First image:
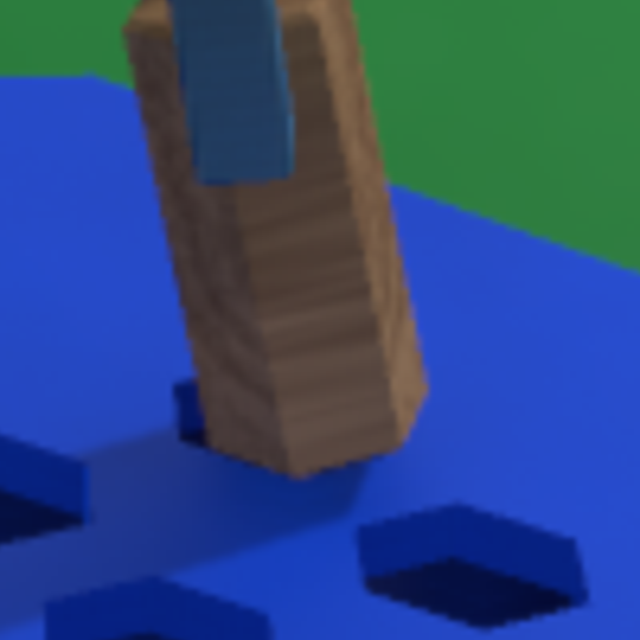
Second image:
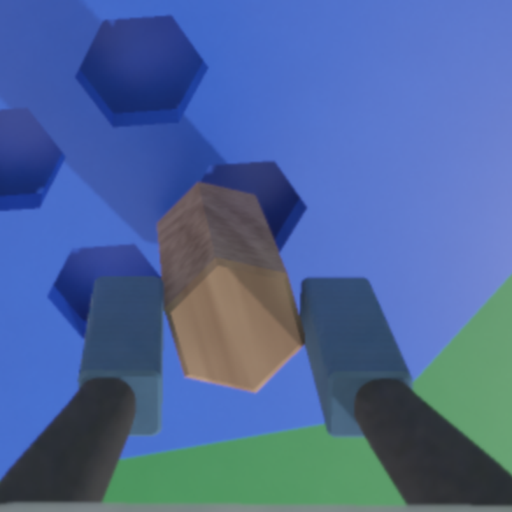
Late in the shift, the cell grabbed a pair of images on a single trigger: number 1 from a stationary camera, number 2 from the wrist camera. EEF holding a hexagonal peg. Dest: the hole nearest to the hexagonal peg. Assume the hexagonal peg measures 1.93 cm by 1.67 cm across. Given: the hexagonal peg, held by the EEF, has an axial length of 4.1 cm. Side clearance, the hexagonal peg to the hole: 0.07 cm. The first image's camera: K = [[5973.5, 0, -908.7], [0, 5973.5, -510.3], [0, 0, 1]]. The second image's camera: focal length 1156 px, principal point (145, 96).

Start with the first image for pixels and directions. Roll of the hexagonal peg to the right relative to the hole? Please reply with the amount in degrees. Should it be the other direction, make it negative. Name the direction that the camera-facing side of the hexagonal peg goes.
-18

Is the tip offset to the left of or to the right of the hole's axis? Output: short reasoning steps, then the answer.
Tip at (320, 427), hole at (282, 417)
Gap along the axis ≈ 2.1 mm
Pushed straight in, it lands at (319, 449)
Its miss has a component of 39.2 px to the right
Scale that way ≈ 11.9 px/mm
Offset = 39.2 / 11.9 = 3.3 mm
So: Right

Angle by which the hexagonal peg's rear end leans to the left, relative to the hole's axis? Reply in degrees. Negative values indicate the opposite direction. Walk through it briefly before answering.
Tip at (320, 427)
20 mm back along its center line: (278, 218)
If it were straight, that would be at (337, 216)
The difference has a component of 58.5 px to the left
At about 12.13 px/mm, that's 58.5 / 12.13 = 4.8 mm
Its rear end leans asin(4.8 / 20) = 14° that way, so its tip points to the right
So: 14

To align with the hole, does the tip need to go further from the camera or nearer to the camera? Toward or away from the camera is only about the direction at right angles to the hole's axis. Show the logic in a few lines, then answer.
The first image: tip at (320, 427), hole at (282, 417)
The second image: tip at (213, 235), hole at (244, 212)
Let g be the gap along the axis, d the offset away from the first image's camera, and s the offset to the right in the first image
s ≈ 3.3 mm
In the first image it looks -0.5 mm out along the axis: 0.88 g + 0.47 d = -0.5
In the second image it looks -5.7 mm across the axis (right is positive): 0.97 d - 0.23 s = -5.7
Solving: g = 2.2 mm, d = -5.1 mm
So: Further

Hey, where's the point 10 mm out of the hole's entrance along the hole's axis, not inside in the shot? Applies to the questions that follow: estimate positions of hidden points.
(290, 314)

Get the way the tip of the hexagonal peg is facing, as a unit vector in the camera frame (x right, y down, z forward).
[0.24, 0.93, 0.29]

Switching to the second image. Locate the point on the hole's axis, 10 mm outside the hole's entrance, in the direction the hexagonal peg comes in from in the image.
(250, 243)

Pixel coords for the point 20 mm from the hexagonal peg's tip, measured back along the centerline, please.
(223, 274)

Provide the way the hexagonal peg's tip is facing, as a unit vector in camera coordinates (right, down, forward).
[-0.01, -0.17, 0.99]

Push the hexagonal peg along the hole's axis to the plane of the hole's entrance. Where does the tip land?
(212, 228)
